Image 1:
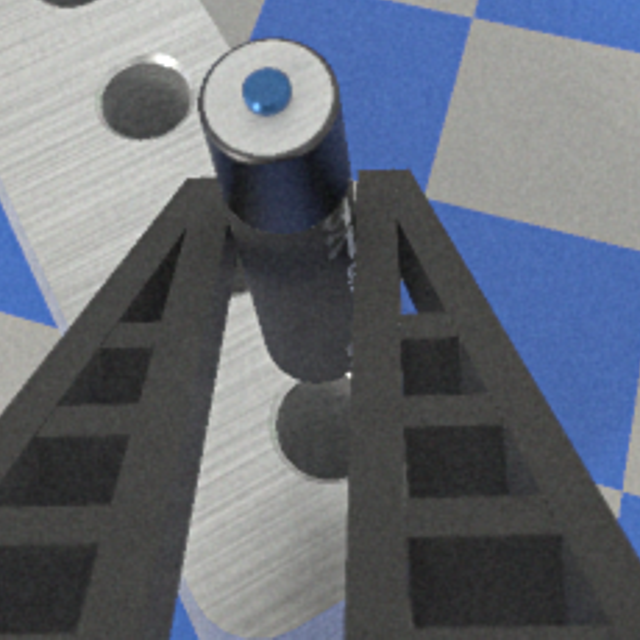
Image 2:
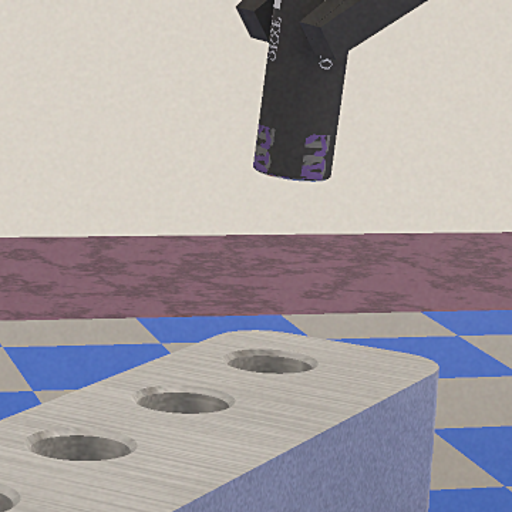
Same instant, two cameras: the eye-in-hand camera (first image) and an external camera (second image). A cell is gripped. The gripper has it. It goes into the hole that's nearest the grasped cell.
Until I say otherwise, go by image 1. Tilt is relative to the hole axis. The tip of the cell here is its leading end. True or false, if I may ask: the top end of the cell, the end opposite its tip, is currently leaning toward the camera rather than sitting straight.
True

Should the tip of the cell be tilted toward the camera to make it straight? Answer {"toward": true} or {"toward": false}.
{"toward": true}

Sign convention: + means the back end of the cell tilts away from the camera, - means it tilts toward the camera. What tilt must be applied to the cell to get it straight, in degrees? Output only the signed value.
+3

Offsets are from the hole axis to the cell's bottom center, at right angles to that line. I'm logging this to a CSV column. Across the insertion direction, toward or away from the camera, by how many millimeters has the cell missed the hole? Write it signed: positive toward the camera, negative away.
1.6

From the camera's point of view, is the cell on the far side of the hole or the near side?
The near side

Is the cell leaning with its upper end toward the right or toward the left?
Its upper end is leaning toward the left.

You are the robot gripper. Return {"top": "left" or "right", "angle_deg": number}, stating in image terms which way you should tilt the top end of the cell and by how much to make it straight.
{"top": "right", "angle_deg": 3}
